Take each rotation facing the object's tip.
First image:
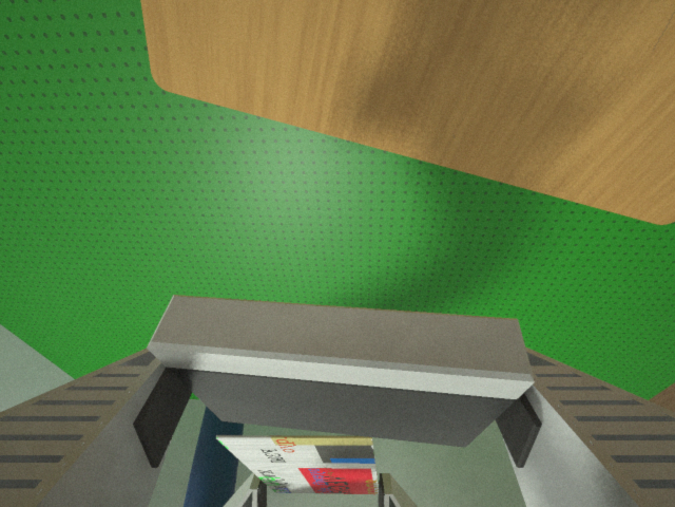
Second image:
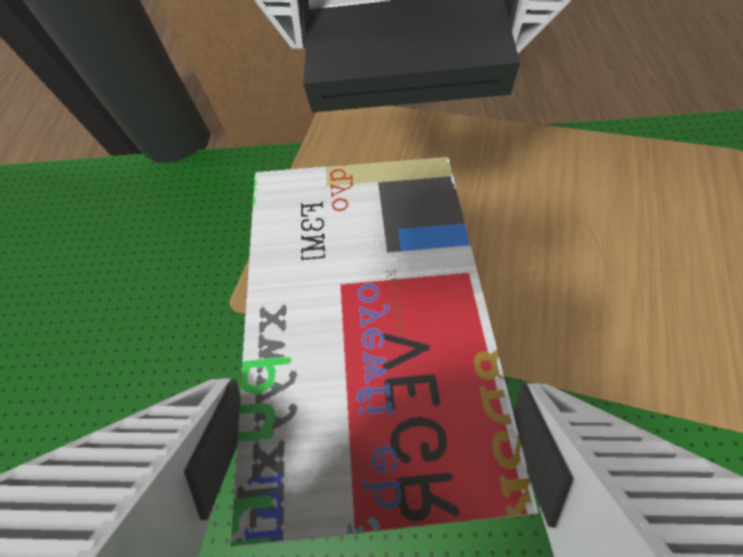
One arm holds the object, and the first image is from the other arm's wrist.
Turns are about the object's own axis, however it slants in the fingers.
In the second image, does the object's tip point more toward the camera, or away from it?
away
